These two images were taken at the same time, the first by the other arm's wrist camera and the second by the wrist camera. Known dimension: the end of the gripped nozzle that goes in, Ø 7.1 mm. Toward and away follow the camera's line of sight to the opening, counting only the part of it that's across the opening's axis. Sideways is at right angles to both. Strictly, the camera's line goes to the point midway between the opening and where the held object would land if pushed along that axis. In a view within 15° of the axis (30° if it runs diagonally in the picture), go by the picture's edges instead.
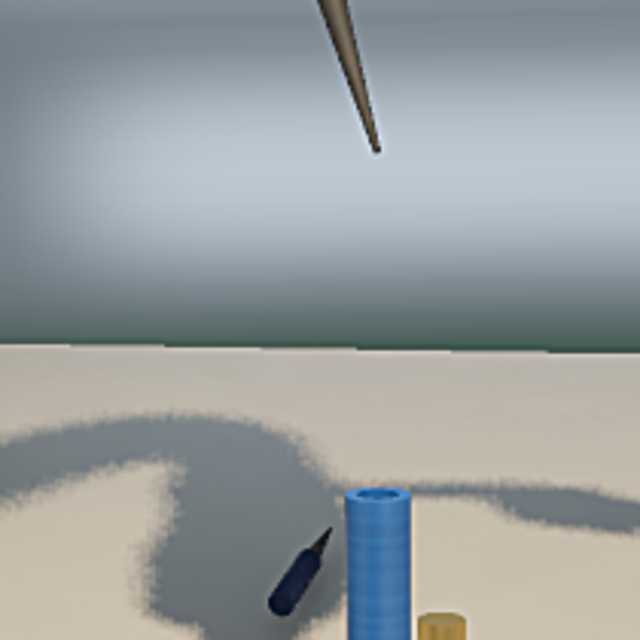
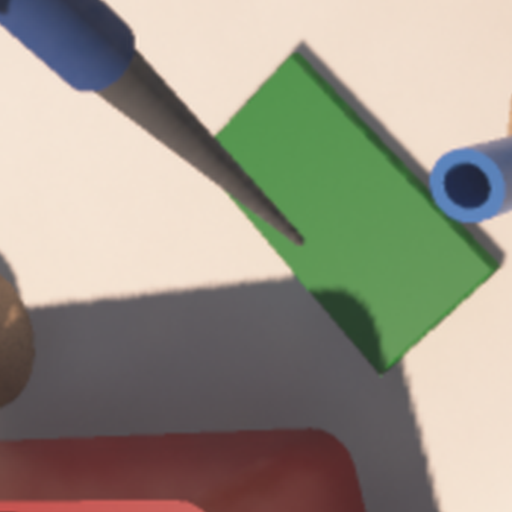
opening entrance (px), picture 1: [378, 494]
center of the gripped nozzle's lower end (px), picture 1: [377, 152]
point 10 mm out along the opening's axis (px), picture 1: [377, 440]
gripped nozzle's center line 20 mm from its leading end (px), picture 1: [348, 54]
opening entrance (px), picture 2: [466, 185]
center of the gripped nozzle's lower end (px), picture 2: [299, 240]
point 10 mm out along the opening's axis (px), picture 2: [444, 192]
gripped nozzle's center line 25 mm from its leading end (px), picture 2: [203, 152]
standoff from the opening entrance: 61.6 mm
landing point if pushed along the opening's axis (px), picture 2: [468, 189]
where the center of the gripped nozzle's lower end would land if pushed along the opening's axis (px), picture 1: [380, 494]
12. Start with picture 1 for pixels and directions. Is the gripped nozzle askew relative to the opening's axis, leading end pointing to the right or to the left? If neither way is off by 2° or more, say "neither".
right
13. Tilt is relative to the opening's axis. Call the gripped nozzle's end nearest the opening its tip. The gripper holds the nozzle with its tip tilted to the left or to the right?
The tip is tilted to the right.
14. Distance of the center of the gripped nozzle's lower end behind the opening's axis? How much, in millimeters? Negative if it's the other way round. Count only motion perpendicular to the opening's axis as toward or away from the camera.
-0.5
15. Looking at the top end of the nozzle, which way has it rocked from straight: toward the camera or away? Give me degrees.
Away from the camera, 28°
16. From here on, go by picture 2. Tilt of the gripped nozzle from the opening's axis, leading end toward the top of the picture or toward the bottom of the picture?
down
